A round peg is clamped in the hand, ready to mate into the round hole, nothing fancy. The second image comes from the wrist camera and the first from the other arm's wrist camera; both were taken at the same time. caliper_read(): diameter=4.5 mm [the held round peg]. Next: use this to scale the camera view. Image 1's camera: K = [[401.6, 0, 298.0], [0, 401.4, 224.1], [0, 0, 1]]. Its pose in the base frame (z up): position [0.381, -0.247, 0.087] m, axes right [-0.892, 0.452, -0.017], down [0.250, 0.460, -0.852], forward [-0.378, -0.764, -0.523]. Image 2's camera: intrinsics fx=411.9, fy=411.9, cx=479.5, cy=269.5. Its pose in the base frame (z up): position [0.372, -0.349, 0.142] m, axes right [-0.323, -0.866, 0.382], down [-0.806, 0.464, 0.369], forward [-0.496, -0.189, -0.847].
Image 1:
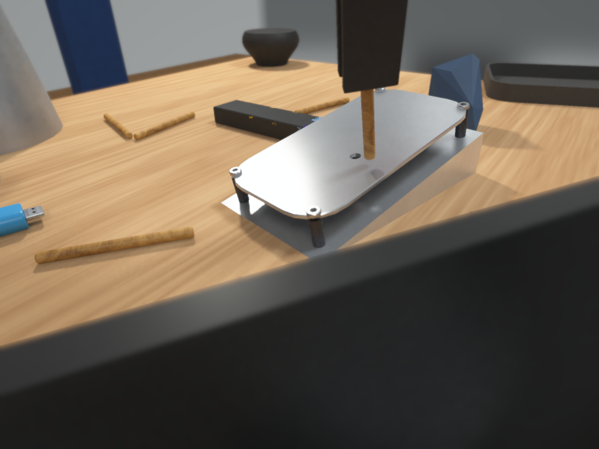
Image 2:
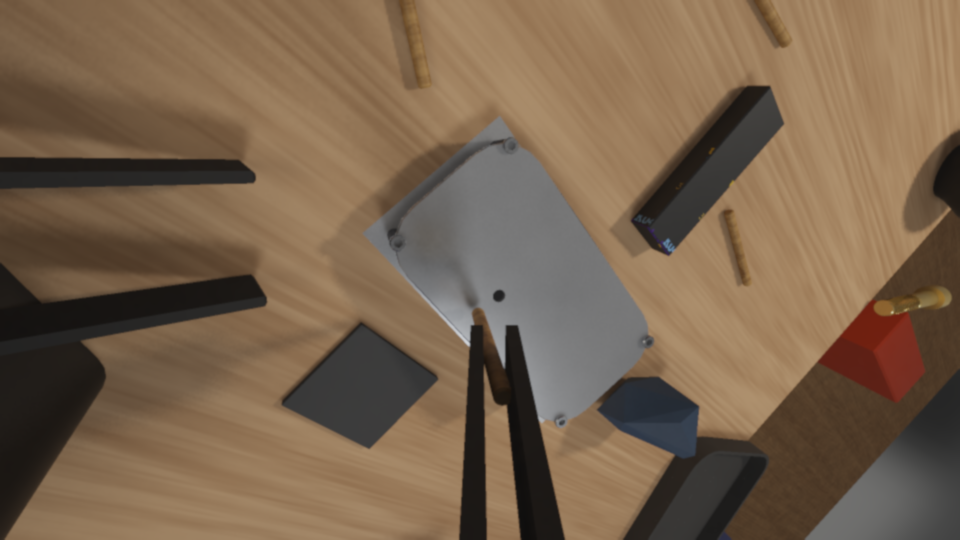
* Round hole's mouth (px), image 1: (355, 156)
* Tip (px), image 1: (369, 157)
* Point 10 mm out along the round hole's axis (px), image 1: (353, 134)
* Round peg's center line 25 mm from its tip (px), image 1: (367, 102)
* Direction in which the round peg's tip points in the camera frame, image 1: [0.16, 0.65, 0.75]
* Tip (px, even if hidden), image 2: (477, 313)
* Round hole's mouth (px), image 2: (499, 295)
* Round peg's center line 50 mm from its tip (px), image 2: (499, 384)
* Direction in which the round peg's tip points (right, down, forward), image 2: [-0.10, -0.23, 0.97]
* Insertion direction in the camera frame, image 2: [-0.27, -0.24, 0.93]
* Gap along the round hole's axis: 3.5 mm
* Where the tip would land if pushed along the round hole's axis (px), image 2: (475, 309)
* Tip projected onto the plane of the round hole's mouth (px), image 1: (370, 164)

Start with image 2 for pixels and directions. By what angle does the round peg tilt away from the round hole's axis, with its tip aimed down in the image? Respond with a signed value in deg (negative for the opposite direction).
1

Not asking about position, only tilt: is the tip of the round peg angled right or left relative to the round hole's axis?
Right

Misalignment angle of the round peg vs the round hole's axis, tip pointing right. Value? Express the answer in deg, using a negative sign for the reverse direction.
10

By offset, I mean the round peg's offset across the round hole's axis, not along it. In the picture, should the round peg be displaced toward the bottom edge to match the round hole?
No

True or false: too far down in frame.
True
